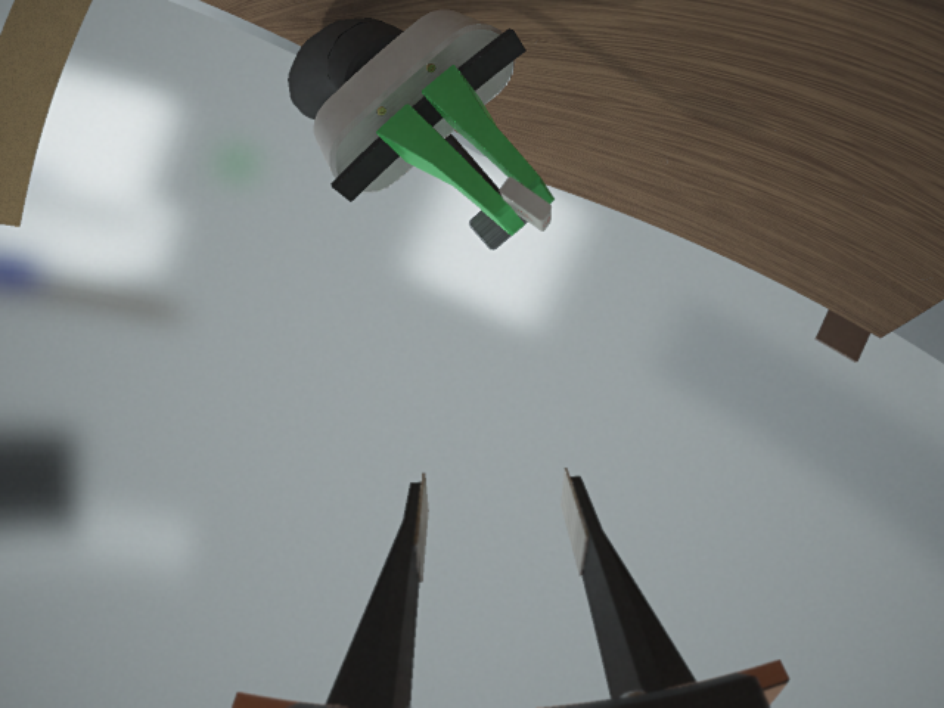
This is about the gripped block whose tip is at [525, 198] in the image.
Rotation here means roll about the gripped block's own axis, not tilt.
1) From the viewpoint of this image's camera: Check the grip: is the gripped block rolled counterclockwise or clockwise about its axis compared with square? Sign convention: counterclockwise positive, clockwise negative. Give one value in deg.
13
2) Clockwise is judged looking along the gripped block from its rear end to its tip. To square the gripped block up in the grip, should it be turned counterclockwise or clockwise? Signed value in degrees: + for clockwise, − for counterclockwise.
-13
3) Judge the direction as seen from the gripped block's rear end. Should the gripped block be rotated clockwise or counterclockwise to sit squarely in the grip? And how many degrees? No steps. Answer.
counterclockwise, 13 degrees
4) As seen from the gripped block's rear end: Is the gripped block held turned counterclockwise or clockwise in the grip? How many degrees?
clockwise, 13 degrees
